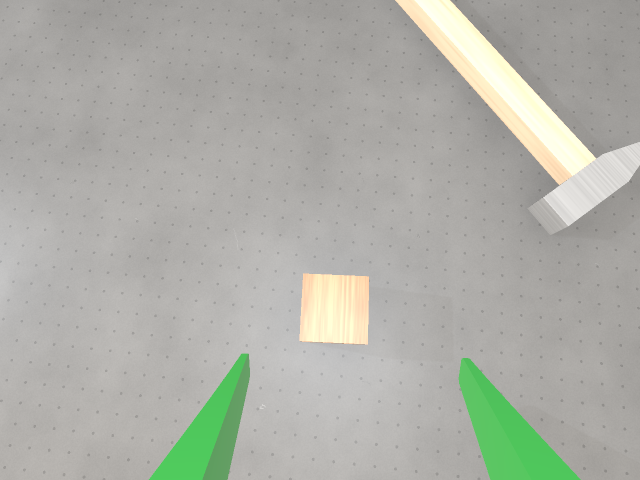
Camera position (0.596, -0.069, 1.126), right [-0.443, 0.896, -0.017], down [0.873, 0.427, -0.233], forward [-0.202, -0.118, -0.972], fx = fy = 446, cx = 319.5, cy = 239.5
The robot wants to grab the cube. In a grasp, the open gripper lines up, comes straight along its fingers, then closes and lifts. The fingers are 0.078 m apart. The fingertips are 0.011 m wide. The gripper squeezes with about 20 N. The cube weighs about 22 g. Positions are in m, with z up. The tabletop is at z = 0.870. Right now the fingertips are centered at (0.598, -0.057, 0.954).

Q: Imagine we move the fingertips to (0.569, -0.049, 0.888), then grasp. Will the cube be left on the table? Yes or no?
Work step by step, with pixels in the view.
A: Open fingertips: (310, 314) and (459, 317)
Their height above the table: 0.018 m
Way in: a finger hits the cube at (308, 341).
Answer: Yes

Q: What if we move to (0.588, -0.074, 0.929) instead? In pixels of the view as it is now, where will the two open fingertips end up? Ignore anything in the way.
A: (235, 323) and (415, 327)

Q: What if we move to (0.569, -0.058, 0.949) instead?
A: (283, 294) and (481, 298)

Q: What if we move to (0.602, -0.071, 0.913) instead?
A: (235, 355) and (403, 359)

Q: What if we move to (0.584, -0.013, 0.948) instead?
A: (371, 381) and (578, 386)
